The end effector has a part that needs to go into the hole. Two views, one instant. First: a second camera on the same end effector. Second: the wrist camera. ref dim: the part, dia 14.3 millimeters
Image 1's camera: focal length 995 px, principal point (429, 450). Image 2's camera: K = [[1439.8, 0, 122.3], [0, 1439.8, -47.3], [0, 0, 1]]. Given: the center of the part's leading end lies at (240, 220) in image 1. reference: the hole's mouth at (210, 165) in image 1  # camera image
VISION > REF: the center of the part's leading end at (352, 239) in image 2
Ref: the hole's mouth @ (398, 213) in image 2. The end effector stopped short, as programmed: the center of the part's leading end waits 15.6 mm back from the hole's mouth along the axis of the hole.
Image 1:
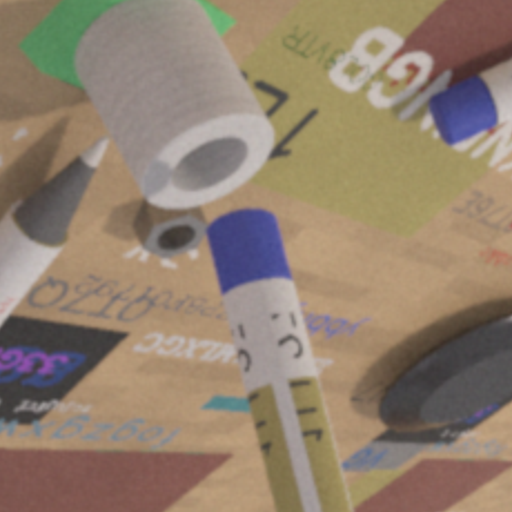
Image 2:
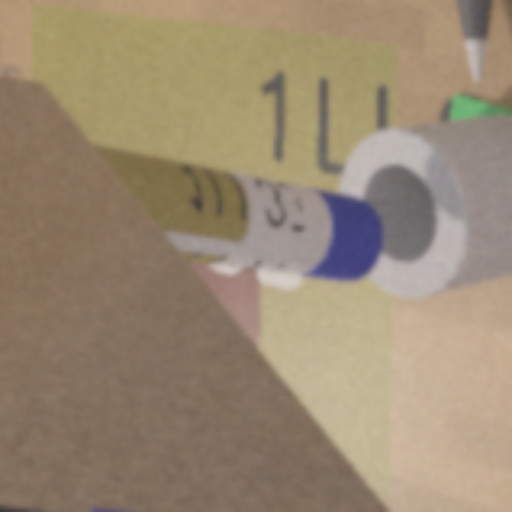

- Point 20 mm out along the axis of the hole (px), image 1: (255, 245)
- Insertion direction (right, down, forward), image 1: [-0.49, -0.86, 0.15]
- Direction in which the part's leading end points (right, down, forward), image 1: [-0.26, -0.96, 0.09]
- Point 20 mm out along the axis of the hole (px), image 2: (319, 228)
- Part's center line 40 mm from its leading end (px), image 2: (190, 212)
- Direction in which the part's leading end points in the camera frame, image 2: [0.71, 0.23, 0.66]
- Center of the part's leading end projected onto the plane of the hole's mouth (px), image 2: (413, 227)
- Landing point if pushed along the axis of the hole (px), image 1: (204, 157)
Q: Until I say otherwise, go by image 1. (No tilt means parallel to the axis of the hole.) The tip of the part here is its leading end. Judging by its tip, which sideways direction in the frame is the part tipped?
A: Right
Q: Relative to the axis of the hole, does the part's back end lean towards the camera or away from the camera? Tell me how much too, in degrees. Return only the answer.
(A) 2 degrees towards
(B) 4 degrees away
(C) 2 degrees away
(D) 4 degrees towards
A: B
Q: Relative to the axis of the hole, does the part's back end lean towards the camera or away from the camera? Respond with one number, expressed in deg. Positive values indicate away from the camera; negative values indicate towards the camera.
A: 4
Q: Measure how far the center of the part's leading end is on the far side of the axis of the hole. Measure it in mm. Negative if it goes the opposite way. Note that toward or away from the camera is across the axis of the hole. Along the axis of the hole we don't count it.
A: -4
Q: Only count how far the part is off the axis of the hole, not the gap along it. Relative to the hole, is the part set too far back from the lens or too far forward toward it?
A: Too far forward toward the lens, 4 mm.
